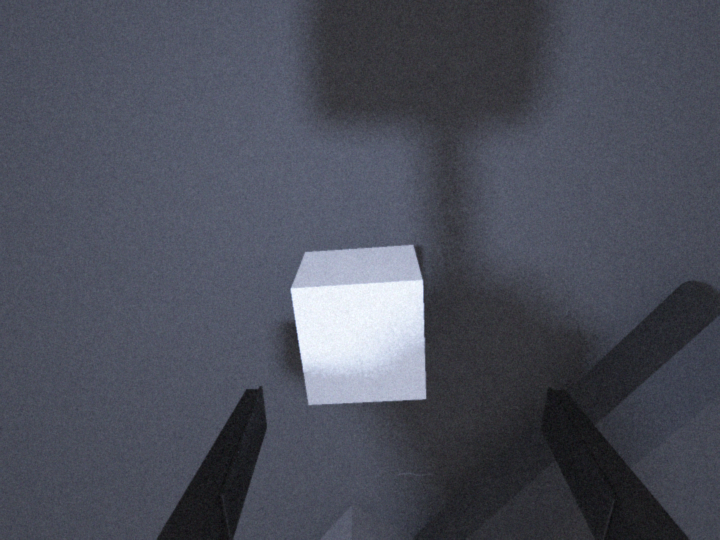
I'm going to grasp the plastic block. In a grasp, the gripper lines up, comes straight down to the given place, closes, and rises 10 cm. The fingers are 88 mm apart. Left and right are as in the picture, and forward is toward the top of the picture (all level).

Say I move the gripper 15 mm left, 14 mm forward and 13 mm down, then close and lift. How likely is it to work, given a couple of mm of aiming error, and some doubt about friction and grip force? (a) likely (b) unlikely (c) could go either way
c

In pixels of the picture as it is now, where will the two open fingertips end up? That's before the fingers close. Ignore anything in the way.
(224, 345) and (489, 345)

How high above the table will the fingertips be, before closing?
32 mm

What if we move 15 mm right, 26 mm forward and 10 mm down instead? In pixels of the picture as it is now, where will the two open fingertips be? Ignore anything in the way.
(313, 320) and (595, 320)

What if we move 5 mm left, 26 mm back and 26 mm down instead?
(273, 416) and (497, 417)

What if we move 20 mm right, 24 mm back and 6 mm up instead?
(326, 478) and (600, 480)

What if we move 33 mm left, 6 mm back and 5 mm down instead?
(171, 409) and (434, 410)

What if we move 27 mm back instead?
(271, 471) and (531, 474)

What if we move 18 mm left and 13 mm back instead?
(214, 438) and (482, 439)

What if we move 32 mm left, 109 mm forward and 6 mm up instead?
(71, 11) and (484, 4)
